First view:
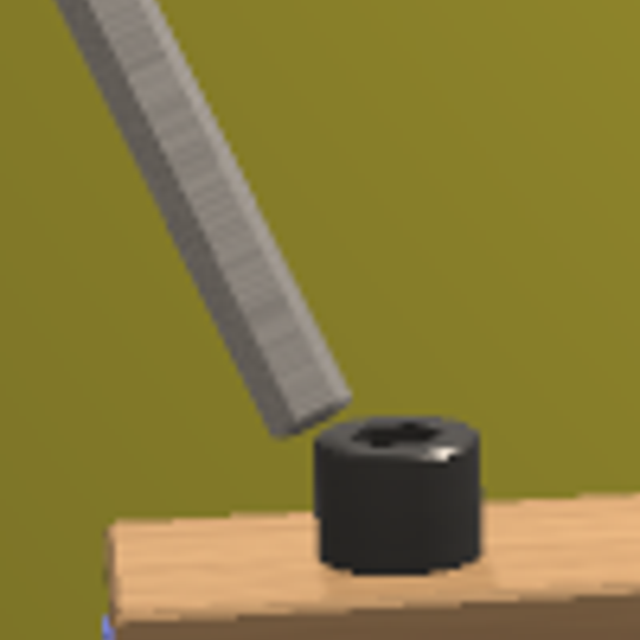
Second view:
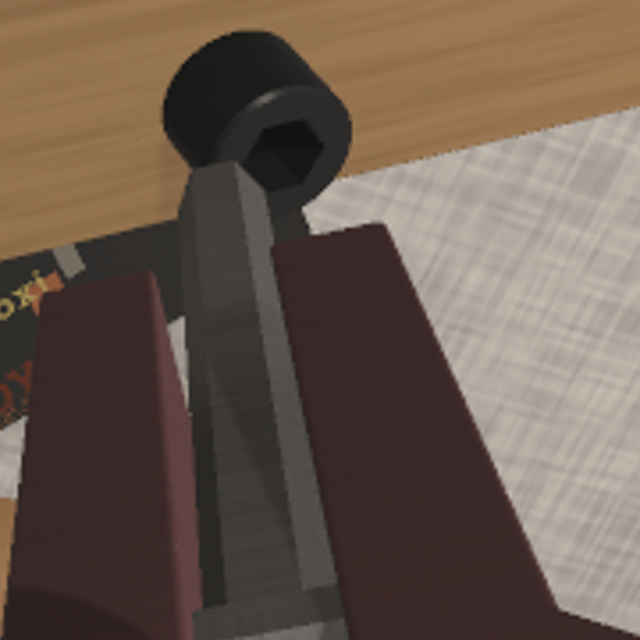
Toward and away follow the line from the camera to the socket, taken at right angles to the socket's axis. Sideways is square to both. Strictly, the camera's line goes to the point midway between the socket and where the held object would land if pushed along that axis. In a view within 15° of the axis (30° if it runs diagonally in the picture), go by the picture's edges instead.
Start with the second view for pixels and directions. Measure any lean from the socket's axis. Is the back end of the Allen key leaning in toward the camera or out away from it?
toward

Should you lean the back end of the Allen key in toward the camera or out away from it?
away

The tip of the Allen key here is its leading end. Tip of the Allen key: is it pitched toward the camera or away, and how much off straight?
Away, 31°

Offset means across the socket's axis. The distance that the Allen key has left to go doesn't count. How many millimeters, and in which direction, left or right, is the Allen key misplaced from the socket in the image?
6 mm, left

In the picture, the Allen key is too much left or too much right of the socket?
Too much left

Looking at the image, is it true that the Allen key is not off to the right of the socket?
Yes

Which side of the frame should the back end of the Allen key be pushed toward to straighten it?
Right

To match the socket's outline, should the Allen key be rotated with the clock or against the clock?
with

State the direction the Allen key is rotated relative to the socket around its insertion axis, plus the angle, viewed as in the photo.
counterclockwise, 10°
